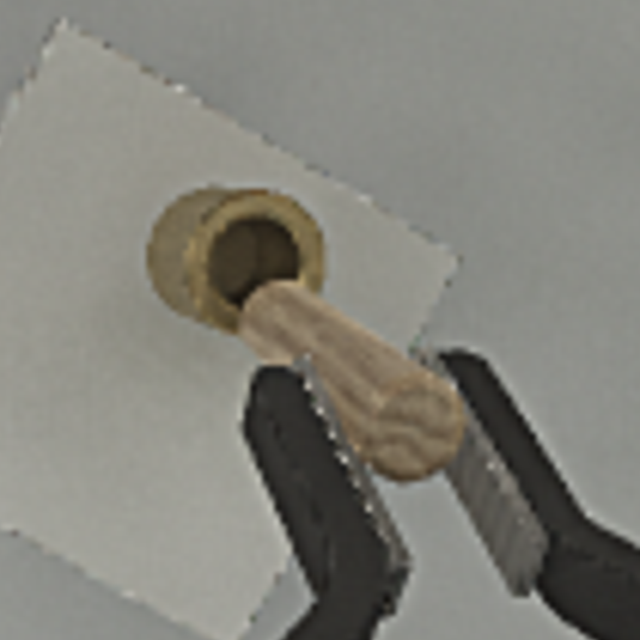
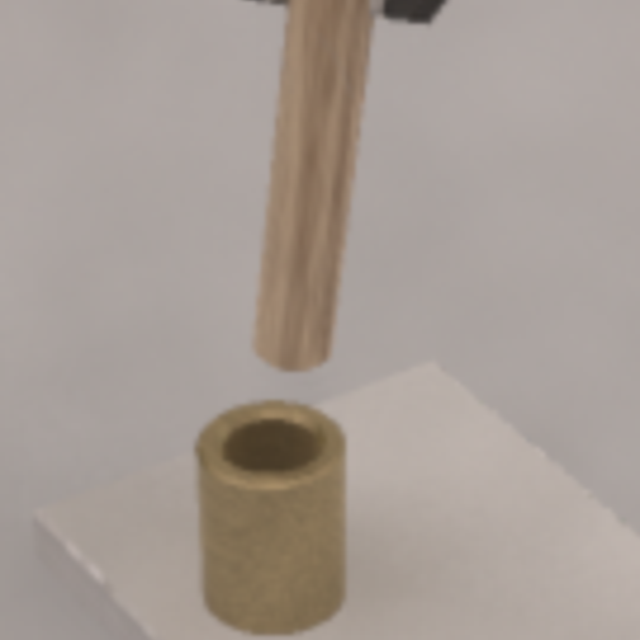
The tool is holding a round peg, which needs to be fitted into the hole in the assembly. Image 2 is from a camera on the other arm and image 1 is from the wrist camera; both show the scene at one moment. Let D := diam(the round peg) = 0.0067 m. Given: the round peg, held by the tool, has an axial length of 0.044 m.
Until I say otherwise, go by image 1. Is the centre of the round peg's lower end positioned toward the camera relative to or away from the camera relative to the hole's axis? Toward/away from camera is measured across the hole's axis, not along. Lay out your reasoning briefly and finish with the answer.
Image 1: tip at [278, 319], hole at [258, 264]
Image 2: tip at [291, 354], hole at [270, 441]
Let g be the gap along the axis, d the offset away from image 1's camera, and s the offset downward in image 1
s ≈ 4.0 mm
In image 1 it looks 2.7 mm out along the axis: 0.28 g + 0.96 d - 0.04 s = 2.7
In image 2 it looks 7.0 mm out along the axis: 0.82 g + 0.4 d + 0.41 s = 7.0
Solving: g = 5.9 mm, d = 1.3 mm
Answer: Away
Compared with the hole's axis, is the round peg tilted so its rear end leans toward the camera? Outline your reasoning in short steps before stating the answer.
Tip at [278, 319]
30 mm back along its center line: [361, 387]
If it were straight, that would be at [405, 357]
The difference has a component of 33.0 px toward the camera
At about 13.91 px/mm, that's 33.0 / 13.91 = 2.4 mm
Its rear end leans asin(2.4 / 30) = 5° that way, so its tip points away from the camera
Answer: Yes
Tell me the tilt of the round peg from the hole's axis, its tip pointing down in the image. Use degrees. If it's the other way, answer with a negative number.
-5
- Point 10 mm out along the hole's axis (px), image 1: [292, 271]
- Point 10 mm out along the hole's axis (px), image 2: [267, 338]
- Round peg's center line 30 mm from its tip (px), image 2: [330, 16]
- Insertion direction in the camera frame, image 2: [0.05, 0.68, 0.73]
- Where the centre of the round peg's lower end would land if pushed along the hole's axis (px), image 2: [292, 414]
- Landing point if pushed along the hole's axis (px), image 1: [258, 313]
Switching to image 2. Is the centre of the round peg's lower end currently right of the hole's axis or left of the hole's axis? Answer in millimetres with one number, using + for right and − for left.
1.9
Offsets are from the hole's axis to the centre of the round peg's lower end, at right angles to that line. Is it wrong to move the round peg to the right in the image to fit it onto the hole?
Yes
